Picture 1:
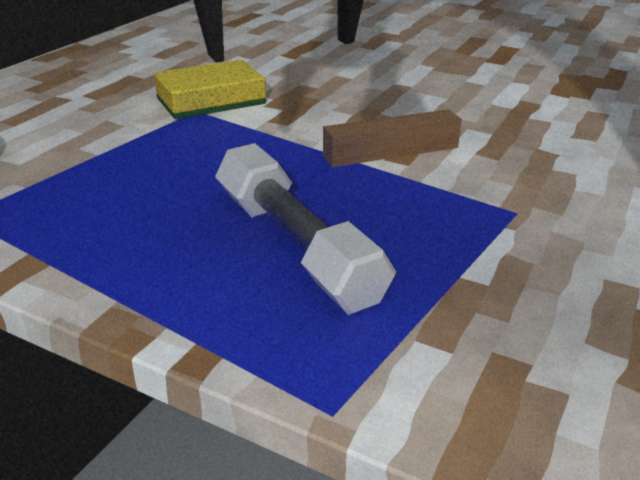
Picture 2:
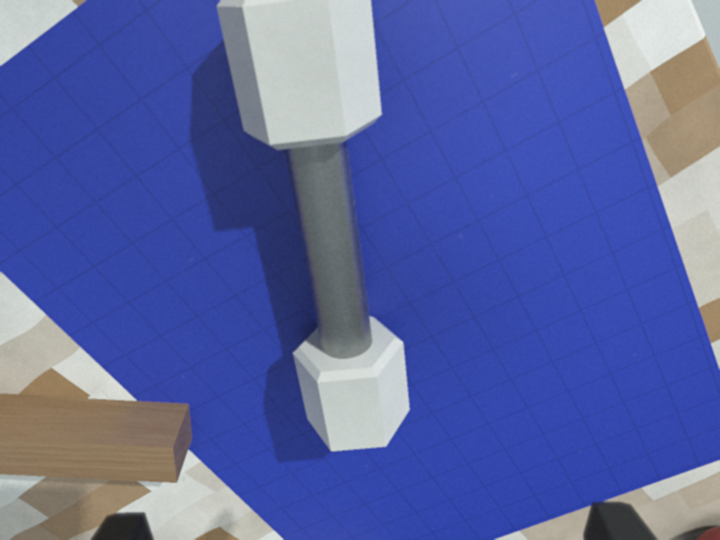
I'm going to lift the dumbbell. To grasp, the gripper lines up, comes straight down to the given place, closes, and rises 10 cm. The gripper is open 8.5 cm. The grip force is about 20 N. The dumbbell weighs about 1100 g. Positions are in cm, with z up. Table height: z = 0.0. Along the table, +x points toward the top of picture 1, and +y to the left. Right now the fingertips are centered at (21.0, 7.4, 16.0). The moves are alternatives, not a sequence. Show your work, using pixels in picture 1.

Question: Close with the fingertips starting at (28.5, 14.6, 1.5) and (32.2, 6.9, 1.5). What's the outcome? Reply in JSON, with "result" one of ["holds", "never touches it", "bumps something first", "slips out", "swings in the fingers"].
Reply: Open fingertips: (206, 189) and (297, 170)
Their height above the table: 1.5 cm
Way in: clear.
The fingers overlap it by 3.0 cm from their tips.
Width at the pads: 5.2 cm
Once gripped, the pads press on it head-on.
Weight: about 1100 g
Center of mass: (296, 219), 8.9 cm horizontally from the middle of where it's gripped
That's more twist than the pads can resist.
Answer: {"result": "swings in the fingers"}

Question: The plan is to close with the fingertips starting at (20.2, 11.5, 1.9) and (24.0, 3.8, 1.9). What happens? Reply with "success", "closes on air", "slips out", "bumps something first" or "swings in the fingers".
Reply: Open fingertips: (232, 238) and (333, 214)
Their height above the table: 1.9 cm
Way in: clear.
The fingers overlap it by 1.6 cm from their tips.
Width at the pads: 2.4 cm
Once gripped, the pads press on it head-on.
Weight: about 1100 g
Center of mass: (296, 219), 0.1 cm horizontally from the middle of where it's gripped
The pads can hold that.
Answer: success

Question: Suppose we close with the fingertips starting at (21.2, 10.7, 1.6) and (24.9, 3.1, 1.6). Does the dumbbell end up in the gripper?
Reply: Open fingertips: (243, 235) and (341, 211)
Their height above the table: 1.6 cm
Way in: clear.
The fingers overlap it by 1.9 cm from their tips.
Width at the pads: 2.5 cm
Once gripped, the pads press on it about 5° from head-on.
Weight: about 1100 g
Center of mass: (296, 219), 0.6 cm horizontally from the middle of where it's gripped
The pads can hold that.
Answer: Yes.
